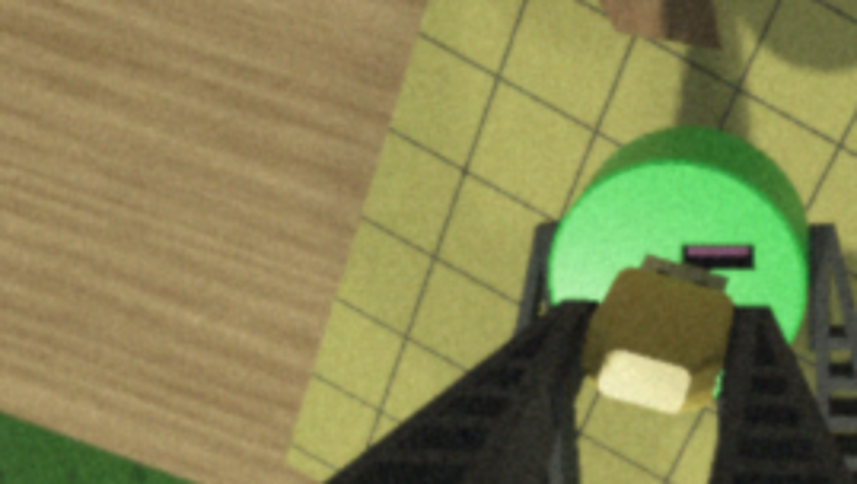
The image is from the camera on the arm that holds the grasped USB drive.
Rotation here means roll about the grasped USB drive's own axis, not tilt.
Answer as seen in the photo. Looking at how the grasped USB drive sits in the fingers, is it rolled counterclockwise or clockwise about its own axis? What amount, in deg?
clockwise, 15°
